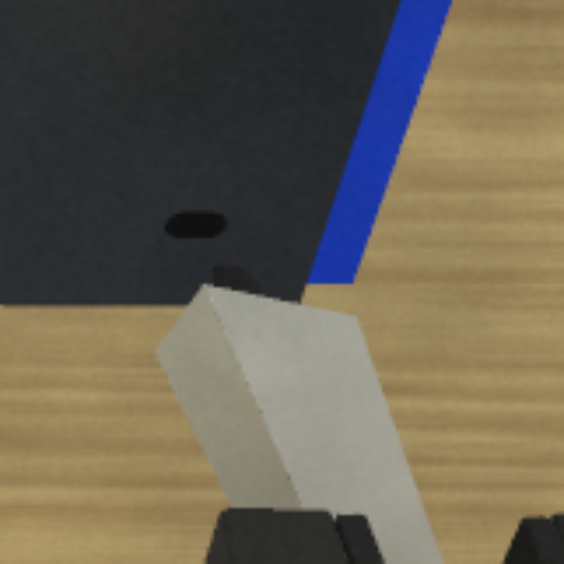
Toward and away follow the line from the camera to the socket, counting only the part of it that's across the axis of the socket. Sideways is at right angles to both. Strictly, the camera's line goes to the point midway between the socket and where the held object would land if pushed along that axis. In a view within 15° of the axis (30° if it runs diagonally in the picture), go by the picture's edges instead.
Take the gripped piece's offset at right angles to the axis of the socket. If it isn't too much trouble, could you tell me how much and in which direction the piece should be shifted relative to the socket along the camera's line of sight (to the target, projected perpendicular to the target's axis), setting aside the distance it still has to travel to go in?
5 mm away from the camera

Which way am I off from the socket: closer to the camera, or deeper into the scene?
Closer to the camera.

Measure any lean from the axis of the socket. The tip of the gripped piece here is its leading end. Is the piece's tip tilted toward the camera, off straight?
Yes.

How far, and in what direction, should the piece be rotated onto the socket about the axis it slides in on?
17 degrees counterclockwise

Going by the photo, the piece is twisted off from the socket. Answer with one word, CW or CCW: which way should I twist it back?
CCW

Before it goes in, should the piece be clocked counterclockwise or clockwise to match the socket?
counterclockwise

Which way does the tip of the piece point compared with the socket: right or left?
Left
